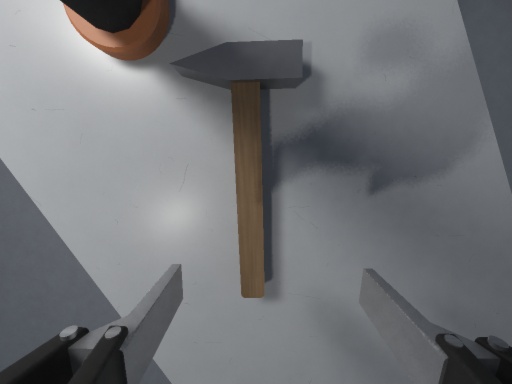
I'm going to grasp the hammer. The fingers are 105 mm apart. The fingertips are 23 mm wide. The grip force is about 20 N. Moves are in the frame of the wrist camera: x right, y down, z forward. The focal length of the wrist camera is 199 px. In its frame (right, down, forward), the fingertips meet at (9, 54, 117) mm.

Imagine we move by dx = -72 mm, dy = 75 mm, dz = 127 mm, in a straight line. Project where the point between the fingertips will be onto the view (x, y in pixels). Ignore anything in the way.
(204, 296)

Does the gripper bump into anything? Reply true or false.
true

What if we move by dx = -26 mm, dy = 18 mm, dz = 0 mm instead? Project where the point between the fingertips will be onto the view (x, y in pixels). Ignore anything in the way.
(226, 315)

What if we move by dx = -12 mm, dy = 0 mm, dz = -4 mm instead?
(251, 287)

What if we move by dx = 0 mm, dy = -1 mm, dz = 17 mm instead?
(269, 271)

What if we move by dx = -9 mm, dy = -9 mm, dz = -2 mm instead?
(255, 269)

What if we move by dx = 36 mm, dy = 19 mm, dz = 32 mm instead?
(316, 288)

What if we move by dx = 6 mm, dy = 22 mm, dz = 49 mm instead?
(273, 282)

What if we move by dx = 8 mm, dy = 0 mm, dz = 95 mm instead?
(272, 242)

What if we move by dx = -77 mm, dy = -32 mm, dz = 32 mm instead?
(165, 221)
